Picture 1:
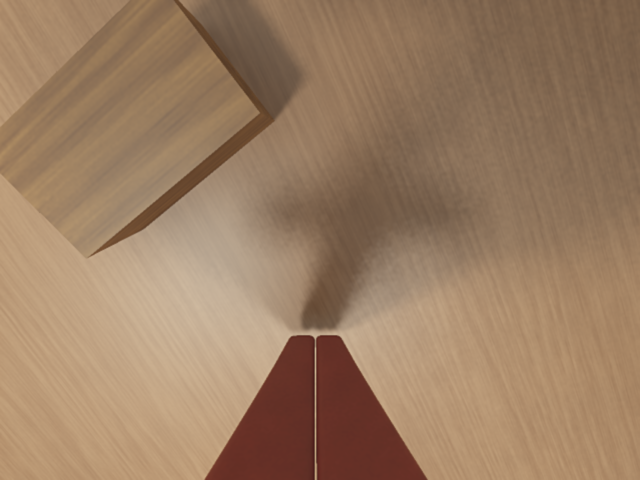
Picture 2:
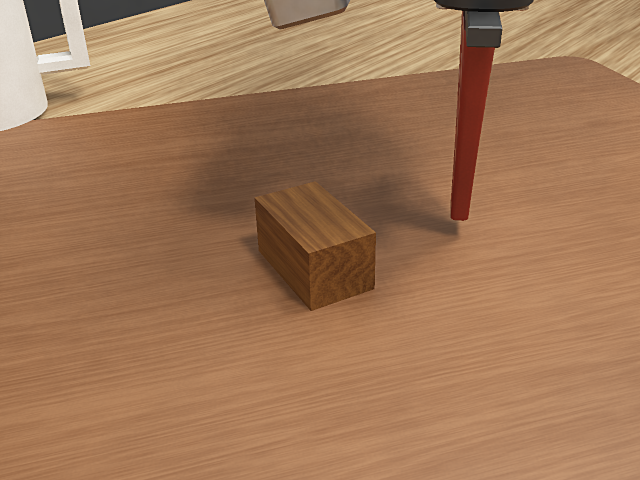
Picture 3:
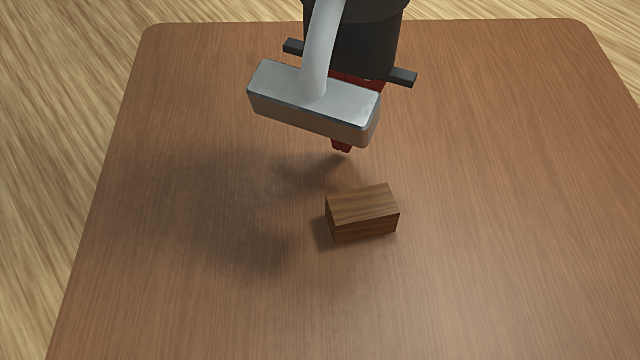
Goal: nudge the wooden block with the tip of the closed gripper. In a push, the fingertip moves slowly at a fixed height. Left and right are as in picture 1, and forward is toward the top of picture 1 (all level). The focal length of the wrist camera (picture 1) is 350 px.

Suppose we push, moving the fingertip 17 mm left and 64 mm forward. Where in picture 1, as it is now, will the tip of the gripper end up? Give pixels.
(233, 76)

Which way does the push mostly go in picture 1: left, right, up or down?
up

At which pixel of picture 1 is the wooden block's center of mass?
(148, 133)

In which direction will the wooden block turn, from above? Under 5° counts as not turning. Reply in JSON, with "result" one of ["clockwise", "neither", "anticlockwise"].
{"result": "anticlockwise"}
